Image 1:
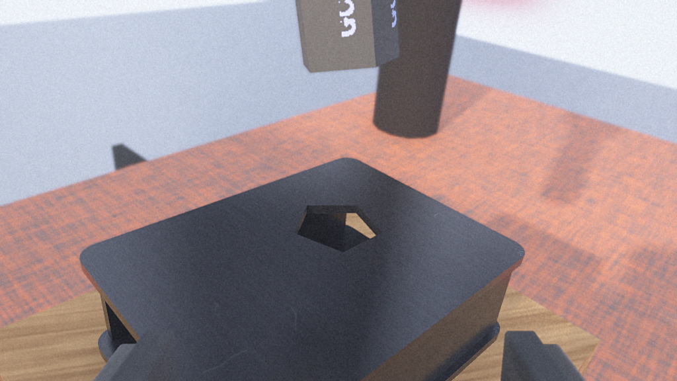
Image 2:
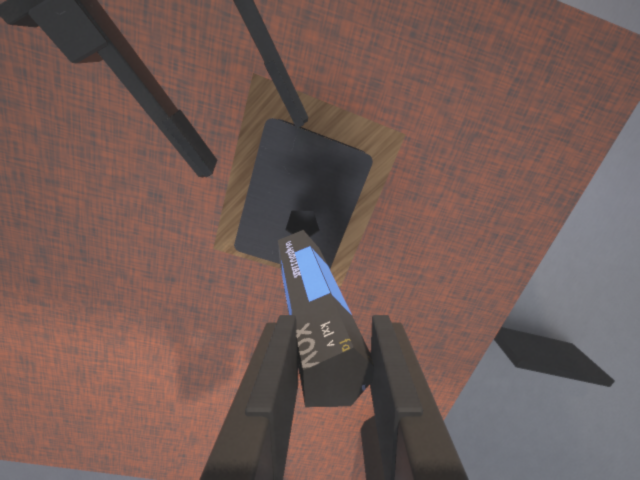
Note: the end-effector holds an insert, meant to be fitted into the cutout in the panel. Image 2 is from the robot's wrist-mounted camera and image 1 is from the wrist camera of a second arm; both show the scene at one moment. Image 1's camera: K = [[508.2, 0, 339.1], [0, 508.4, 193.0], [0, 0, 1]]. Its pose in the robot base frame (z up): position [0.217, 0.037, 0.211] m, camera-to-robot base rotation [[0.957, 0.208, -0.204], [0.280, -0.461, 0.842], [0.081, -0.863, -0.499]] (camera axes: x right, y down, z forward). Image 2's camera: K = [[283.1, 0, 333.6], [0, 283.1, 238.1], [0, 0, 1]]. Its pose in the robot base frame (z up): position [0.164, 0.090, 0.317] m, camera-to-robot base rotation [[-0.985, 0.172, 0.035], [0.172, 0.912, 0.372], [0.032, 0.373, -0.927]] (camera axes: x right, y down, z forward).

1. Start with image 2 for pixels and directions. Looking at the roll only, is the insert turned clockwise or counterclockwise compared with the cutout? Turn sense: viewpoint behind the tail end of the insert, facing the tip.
counterclockwise
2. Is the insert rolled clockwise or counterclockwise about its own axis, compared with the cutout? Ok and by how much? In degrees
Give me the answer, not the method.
19.9° counterclockwise
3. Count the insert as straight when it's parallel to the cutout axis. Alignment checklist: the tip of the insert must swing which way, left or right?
right
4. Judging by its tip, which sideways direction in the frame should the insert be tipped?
Right
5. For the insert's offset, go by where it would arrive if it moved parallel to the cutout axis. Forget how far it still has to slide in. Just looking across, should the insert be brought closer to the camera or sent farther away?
farther away
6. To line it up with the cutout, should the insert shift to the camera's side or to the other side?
the other side
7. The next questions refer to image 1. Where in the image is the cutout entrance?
(336, 224)
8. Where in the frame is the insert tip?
(348, 63)
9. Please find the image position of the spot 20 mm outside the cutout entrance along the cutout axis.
(343, 158)
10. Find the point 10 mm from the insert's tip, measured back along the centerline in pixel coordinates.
(344, 16)
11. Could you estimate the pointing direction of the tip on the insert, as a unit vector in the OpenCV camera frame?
[0.10, 0.92, 0.38]
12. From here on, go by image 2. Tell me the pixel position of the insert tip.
(297, 250)
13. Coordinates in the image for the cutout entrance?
(302, 224)
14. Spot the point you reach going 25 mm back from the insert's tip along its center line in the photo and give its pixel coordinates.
(304, 274)
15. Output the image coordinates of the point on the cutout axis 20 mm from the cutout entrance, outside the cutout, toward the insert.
(300, 235)
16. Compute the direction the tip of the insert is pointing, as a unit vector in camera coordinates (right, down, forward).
[-0.25, -0.39, 0.88]
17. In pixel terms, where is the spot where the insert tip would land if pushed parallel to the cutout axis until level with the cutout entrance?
(303, 223)
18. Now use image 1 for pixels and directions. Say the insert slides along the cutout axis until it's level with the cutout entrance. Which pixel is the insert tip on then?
(333, 226)
